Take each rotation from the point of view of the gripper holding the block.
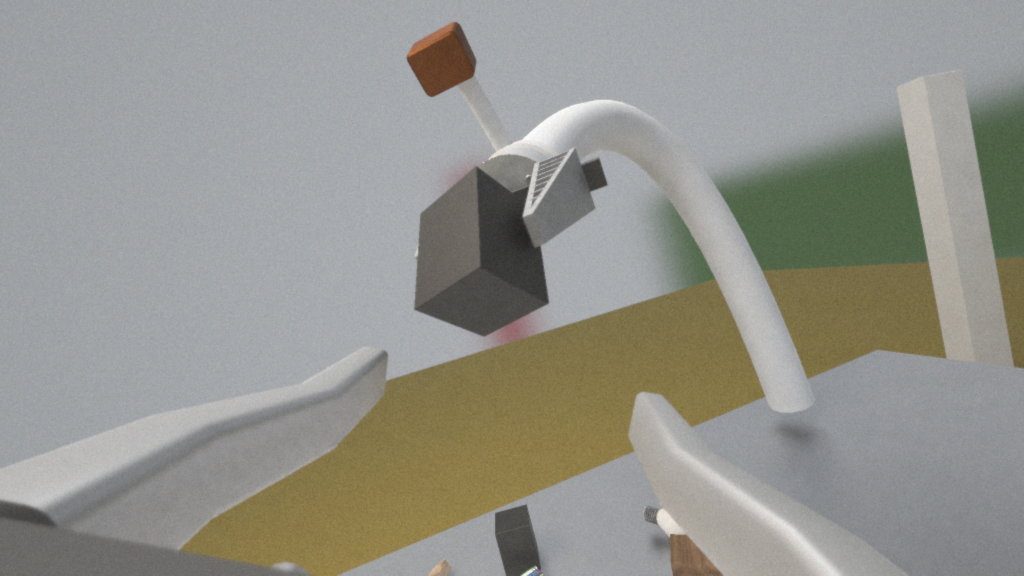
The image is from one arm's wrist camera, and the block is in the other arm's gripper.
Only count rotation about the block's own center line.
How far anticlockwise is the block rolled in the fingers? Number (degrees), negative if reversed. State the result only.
-20

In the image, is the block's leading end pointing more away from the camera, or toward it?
Toward

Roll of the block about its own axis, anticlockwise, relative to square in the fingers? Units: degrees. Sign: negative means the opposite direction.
-20
